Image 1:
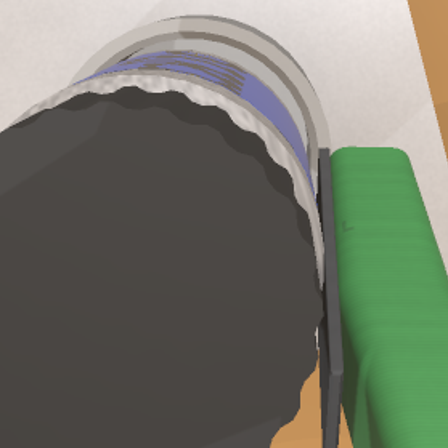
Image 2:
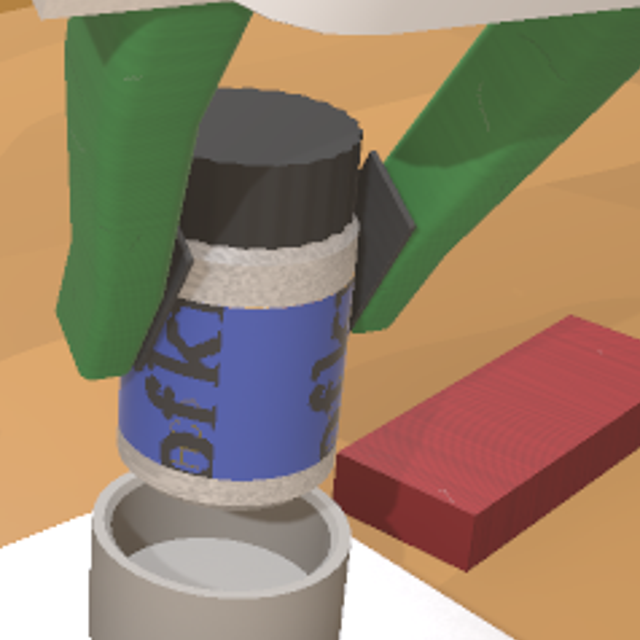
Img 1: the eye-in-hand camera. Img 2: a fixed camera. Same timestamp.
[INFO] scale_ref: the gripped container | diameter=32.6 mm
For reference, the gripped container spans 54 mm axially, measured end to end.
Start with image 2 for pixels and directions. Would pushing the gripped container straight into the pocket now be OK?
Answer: Yes. It's lined up and straight, so guide it straight in.
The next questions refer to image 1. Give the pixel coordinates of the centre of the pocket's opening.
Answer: (189, 160)
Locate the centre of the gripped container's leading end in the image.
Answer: (179, 175)
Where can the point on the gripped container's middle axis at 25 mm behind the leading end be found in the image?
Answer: (156, 221)
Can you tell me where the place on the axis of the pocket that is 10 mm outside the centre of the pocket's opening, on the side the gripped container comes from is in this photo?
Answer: (183, 173)
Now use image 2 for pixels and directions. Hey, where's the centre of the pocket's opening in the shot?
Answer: (220, 523)
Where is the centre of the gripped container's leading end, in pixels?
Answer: (224, 459)
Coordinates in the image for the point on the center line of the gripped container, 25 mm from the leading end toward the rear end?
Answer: (235, 310)
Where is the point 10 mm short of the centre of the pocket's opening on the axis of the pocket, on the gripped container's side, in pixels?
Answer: (225, 466)
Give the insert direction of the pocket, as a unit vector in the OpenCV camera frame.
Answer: [-0.03, 0.91, 0.42]
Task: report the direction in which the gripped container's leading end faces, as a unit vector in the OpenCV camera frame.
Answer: [-0.02, 0.91, 0.42]
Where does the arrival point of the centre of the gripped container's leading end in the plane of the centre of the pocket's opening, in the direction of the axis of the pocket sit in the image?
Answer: (219, 523)
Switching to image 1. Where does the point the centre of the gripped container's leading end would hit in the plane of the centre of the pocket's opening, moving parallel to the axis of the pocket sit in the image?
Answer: (187, 160)
